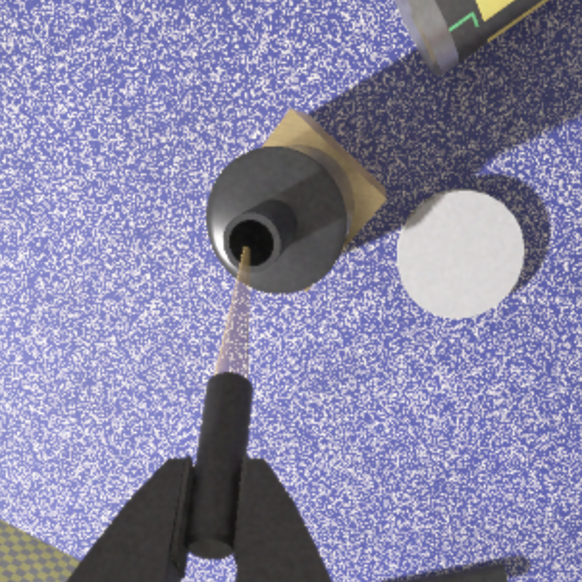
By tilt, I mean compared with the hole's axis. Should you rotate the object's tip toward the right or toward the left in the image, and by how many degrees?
Toward the right, 3.3°

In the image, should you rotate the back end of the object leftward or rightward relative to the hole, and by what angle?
Leftward, 3.3°

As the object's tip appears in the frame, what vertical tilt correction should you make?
Tip tilted down

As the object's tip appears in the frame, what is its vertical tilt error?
Tip tilted up

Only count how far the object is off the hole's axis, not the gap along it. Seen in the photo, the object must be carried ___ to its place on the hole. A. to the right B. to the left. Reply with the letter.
B

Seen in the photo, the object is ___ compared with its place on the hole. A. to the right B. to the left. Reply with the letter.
A

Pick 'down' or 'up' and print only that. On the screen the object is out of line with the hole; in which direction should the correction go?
down

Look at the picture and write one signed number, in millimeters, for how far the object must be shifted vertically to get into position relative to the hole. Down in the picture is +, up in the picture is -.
+3.0 mm
